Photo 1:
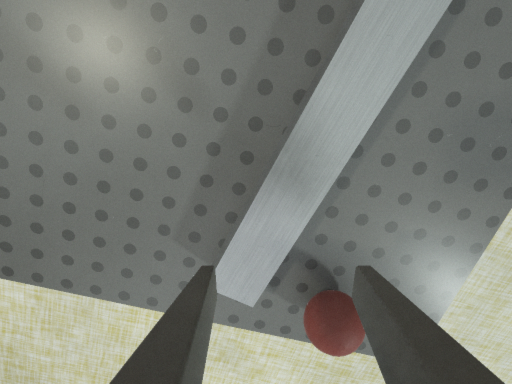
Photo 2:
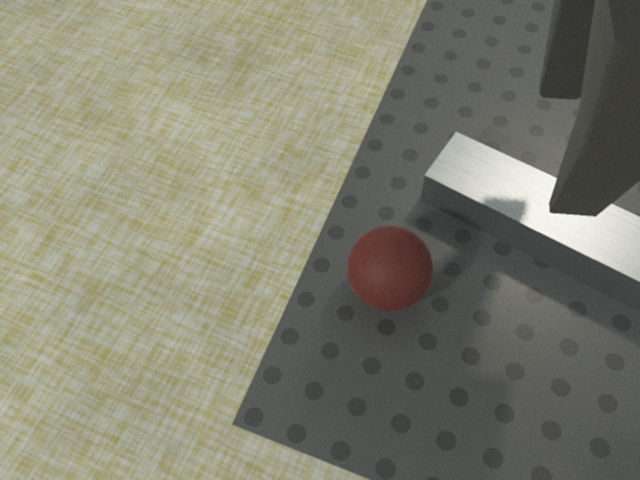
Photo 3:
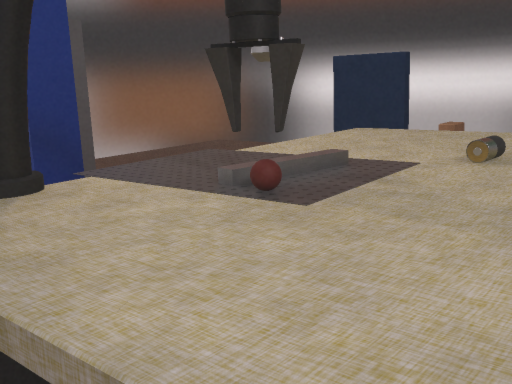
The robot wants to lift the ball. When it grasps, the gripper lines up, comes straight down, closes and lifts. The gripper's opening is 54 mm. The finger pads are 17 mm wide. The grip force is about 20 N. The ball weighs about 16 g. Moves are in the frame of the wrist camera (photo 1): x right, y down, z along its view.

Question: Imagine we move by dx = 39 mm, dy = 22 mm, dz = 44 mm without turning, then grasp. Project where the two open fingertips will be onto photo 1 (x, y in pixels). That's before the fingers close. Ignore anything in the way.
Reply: (297, 294) and (395, 294)

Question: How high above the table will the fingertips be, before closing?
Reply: 27 mm

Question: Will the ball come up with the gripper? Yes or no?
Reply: No

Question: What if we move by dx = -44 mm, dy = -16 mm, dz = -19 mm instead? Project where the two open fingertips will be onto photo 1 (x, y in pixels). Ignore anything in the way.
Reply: (73, 250) and (239, 250)

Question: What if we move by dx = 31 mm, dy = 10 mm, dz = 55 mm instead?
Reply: (282, 268) and (374, 268)

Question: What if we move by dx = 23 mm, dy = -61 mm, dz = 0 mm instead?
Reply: (273, 127) and (411, 126)

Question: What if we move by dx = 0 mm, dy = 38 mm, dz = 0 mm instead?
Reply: (216, 377) and (353, 378)

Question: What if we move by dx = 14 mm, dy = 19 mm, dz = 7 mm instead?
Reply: (252, 322) and (382, 322)

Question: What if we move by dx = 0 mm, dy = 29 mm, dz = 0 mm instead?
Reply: (216, 355) and (353, 355)

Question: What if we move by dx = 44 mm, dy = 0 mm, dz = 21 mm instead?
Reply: (317, 267) and (432, 267)
